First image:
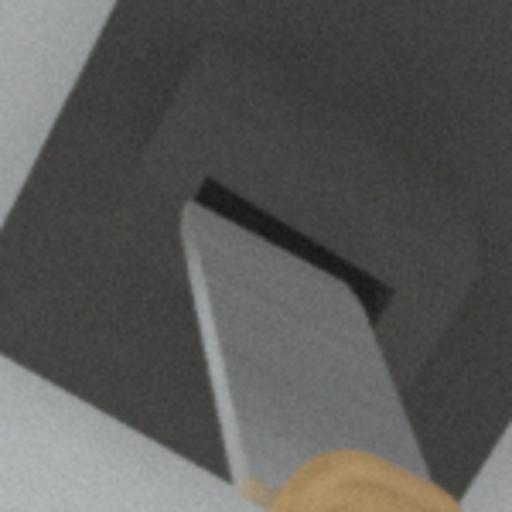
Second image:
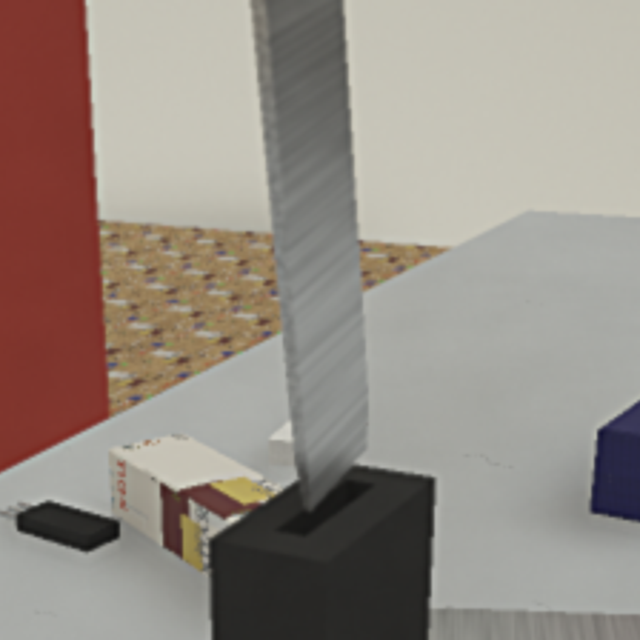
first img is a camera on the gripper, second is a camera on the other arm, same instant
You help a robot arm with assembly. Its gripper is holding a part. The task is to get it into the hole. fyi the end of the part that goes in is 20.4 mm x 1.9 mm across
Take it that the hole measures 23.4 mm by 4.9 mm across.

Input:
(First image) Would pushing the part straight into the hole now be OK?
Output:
No. Swing the part's back end 9 deg left and 6 deg up in the image, pivoting on its leading end. Move the part 2.5 mm right and 1.5 mm down in the image. Then slide it straight in.
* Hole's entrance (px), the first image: (291, 253)
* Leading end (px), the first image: (265, 246)
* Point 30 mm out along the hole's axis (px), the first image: (276, 323)
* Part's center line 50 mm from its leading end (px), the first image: (321, 424)
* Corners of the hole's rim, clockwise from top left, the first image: (206, 175), (396, 290), (373, 329), (185, 216)
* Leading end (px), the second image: (336, 478)
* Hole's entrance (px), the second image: (327, 506)
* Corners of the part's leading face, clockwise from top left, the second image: (361, 447), (366, 448), (310, 510), (304, 509)
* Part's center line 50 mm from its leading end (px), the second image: (309, 129)
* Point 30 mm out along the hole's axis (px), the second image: (329, 299)
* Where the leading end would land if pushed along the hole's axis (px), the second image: (336, 500)
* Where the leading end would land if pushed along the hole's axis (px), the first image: (267, 239)
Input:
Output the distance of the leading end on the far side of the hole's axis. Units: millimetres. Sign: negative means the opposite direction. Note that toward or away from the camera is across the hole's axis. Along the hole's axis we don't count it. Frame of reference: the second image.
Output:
2.6
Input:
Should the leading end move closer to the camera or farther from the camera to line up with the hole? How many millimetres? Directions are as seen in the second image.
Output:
Closer, 2.6 mm
